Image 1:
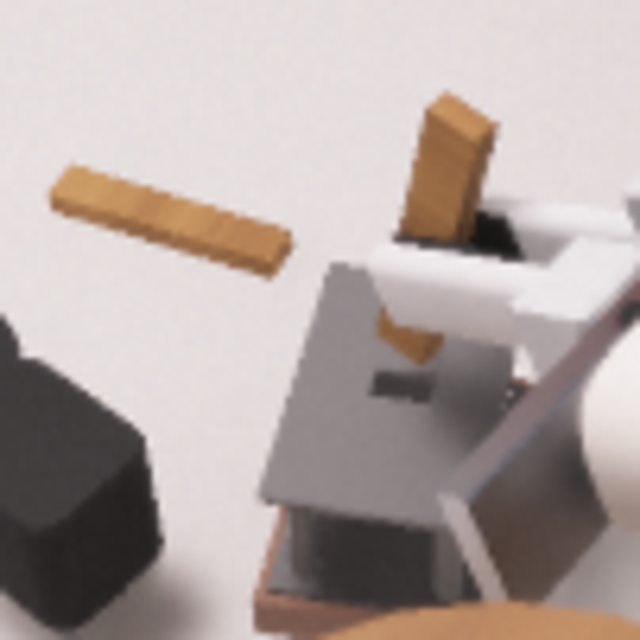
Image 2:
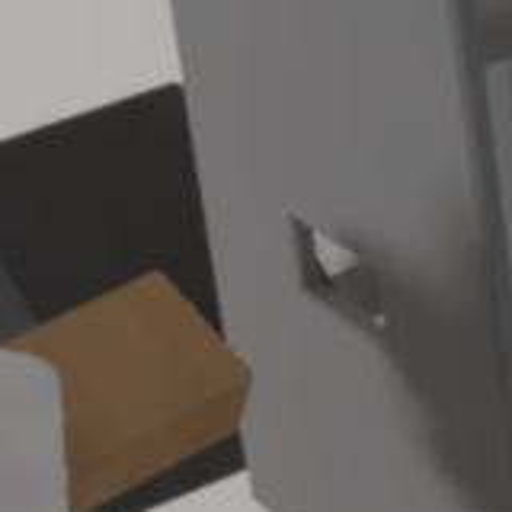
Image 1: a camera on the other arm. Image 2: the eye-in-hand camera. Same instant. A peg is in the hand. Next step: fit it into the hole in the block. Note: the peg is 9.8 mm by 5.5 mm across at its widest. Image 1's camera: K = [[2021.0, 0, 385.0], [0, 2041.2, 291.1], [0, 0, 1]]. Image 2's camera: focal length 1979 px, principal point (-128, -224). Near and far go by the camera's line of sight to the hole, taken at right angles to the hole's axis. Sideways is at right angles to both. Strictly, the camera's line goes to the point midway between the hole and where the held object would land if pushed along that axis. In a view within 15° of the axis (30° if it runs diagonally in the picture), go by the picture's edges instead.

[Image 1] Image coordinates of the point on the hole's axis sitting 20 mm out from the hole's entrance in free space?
(399, 306)

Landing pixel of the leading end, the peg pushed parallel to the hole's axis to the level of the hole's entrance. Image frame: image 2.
(346, 290)

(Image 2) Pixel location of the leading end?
(203, 345)

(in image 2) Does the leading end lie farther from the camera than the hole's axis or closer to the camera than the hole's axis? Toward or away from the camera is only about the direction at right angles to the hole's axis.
closer

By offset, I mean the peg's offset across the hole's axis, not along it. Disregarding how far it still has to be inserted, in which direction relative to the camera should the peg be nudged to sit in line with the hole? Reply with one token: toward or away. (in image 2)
away

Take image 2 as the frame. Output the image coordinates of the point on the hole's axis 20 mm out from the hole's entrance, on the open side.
(76, 382)

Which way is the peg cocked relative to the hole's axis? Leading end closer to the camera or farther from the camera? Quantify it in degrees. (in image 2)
farther, 9 degrees

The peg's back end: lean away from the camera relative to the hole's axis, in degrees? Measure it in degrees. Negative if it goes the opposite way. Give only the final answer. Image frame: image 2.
-9

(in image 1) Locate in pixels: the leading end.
(407, 343)

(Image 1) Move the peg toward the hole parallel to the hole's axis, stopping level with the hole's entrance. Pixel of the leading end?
(408, 387)

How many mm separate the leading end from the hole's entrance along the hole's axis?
11.2 mm

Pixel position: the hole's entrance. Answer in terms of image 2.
(336, 281)

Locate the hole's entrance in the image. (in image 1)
(402, 385)

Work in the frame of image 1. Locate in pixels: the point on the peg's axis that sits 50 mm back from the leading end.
(459, 127)

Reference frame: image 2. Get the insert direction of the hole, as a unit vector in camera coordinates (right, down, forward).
[0.92, -0.25, 0.31]

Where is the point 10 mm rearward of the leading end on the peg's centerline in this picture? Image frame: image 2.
(82, 407)

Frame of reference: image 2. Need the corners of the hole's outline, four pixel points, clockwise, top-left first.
(290, 218), (373, 271), (385, 349), (301, 291)

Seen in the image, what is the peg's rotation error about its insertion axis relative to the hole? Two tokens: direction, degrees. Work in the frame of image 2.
clockwise 27

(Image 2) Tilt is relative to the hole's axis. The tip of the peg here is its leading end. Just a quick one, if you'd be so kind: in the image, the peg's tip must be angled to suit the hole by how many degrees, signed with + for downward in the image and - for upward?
+5°

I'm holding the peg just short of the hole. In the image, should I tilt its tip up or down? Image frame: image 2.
Down
